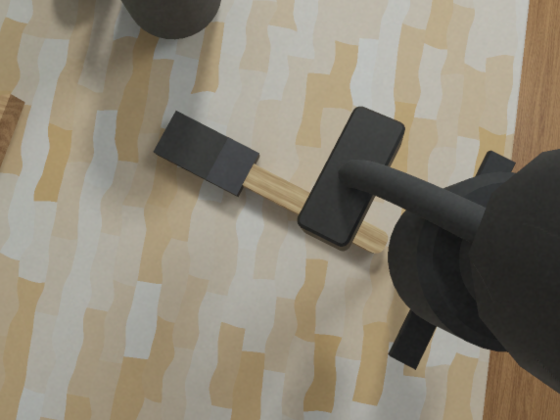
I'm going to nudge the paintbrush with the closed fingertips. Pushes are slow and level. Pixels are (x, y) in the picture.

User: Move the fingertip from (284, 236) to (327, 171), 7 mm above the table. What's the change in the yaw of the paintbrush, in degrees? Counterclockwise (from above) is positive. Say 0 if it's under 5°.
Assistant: 25
